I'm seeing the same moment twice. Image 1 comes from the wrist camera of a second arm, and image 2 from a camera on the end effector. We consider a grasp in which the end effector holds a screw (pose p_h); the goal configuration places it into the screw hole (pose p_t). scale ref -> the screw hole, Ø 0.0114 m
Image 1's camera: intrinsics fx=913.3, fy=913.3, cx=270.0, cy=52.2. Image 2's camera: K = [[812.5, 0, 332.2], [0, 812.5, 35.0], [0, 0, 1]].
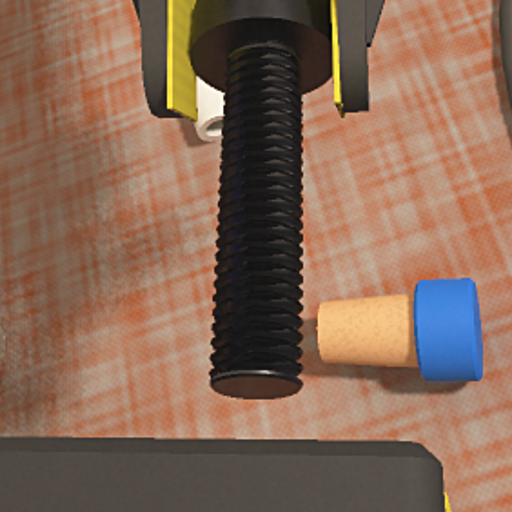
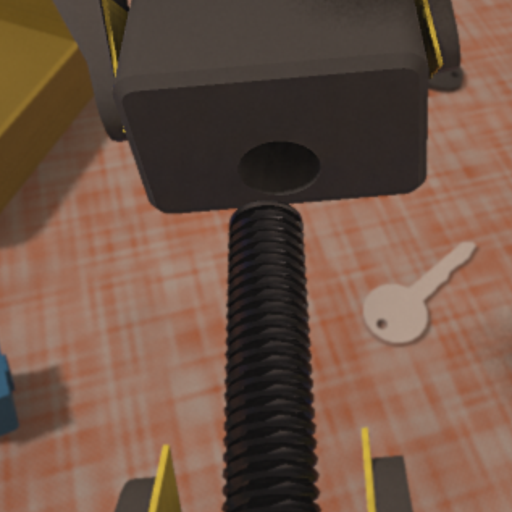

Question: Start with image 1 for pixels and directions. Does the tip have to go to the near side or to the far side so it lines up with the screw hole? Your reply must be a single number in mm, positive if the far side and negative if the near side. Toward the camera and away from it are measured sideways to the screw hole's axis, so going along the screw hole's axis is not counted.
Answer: -0.2
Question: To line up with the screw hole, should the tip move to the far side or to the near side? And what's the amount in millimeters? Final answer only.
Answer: Near side, 0.2 mm
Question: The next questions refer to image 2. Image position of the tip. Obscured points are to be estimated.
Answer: (265, 221)
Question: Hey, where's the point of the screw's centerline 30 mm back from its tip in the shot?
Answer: (270, 463)
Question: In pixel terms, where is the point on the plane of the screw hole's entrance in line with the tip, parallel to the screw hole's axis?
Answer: (266, 172)
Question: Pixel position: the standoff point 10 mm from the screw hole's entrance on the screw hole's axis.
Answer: (280, 229)
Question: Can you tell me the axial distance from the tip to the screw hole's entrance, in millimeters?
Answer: 8.1 mm
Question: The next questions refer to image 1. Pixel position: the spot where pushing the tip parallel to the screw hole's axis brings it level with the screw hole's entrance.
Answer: (252, 474)
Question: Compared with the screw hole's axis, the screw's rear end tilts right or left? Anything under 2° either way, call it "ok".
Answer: ok
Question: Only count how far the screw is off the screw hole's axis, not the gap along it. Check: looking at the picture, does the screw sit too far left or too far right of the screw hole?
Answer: Too far right
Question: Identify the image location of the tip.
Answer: (255, 388)
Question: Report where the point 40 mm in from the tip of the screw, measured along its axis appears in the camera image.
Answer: (263, 64)
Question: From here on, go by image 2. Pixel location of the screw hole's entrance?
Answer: (279, 169)
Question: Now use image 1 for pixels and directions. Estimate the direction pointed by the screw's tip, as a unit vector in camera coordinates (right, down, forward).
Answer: [-0.02, 0.82, -0.57]
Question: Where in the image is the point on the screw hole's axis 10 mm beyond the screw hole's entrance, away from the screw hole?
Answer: (237, 368)
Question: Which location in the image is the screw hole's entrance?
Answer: (231, 473)
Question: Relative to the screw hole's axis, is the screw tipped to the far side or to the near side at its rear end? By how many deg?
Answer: Far side, 1.2°
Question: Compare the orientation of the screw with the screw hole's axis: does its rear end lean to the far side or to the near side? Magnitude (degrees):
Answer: Far side, 1.2°
